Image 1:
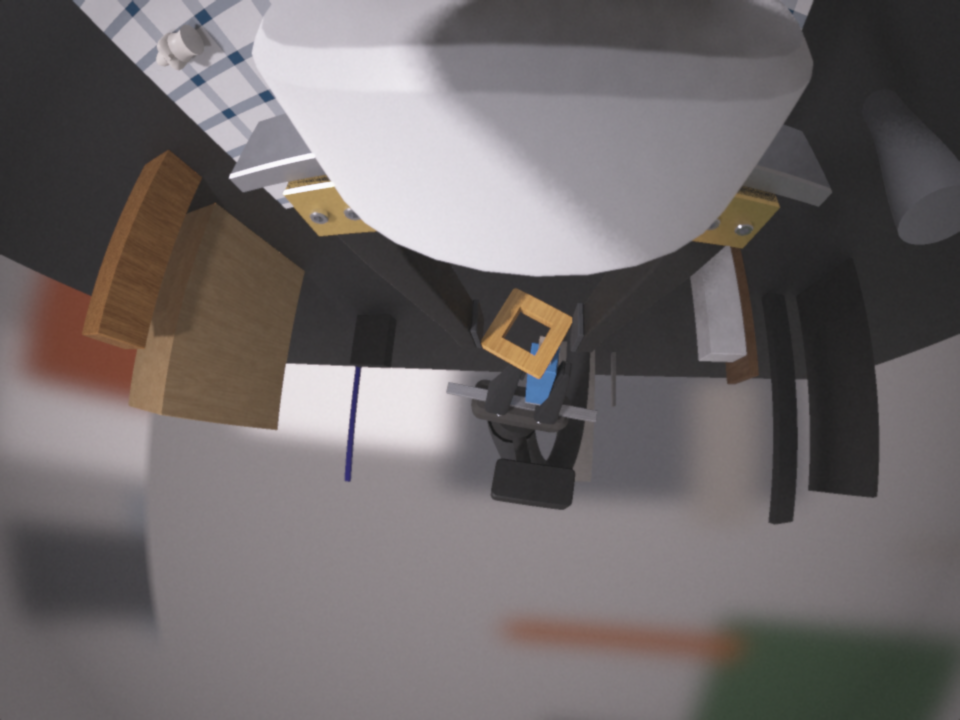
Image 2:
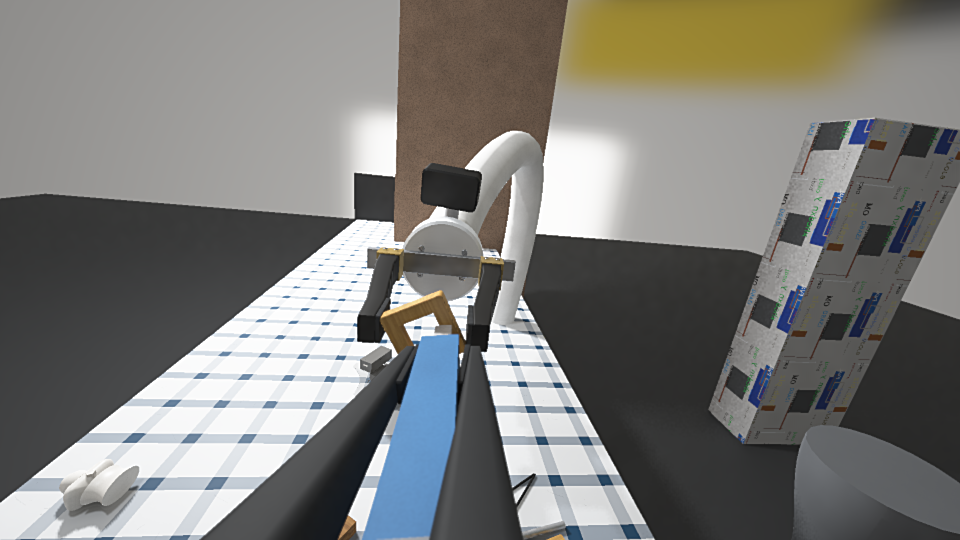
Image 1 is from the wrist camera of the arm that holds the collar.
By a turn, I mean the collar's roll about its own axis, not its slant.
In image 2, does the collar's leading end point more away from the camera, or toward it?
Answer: toward
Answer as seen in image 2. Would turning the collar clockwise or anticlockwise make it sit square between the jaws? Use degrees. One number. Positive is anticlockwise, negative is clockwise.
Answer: -27.7
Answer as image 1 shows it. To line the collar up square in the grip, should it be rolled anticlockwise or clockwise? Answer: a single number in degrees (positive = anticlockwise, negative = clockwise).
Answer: +27.7
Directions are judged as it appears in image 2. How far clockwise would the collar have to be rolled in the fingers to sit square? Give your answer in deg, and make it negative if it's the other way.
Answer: +27.7
